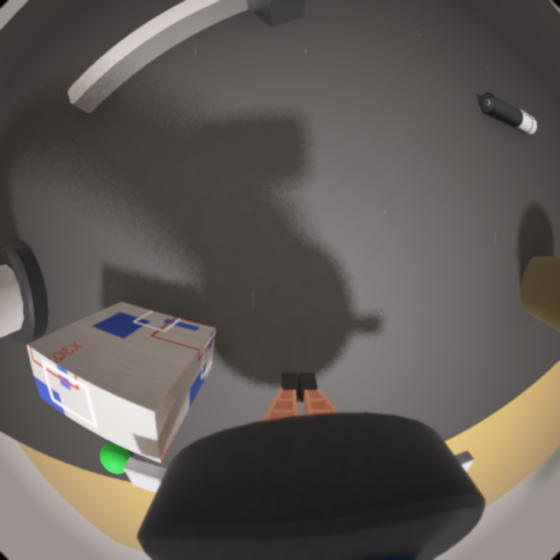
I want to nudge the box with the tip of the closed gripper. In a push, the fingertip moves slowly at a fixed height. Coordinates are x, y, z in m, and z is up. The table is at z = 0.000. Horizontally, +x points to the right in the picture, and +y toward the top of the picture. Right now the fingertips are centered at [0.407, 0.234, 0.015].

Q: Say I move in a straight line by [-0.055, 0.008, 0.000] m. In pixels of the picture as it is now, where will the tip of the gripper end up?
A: [198, 362]

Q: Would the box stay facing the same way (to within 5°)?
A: Yes.
